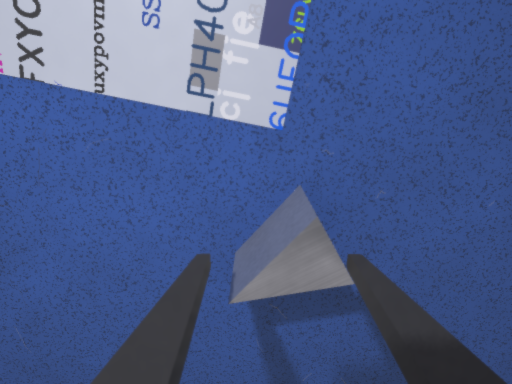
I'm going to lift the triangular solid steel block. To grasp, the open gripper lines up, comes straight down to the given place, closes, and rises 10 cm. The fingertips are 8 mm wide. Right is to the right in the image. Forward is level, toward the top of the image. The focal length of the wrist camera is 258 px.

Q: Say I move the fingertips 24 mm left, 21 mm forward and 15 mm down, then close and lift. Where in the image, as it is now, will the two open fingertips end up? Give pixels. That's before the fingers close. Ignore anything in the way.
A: (163, 203) and (291, 203)

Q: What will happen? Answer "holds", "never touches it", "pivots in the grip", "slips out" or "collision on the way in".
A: collision on the way in

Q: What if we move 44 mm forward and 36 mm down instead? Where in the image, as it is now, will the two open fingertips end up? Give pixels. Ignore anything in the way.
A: (217, 148) and (333, 148)

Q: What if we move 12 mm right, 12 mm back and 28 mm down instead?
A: (241, 249) and (349, 249)

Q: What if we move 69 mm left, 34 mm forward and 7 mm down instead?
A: (48, 181) and (190, 182)
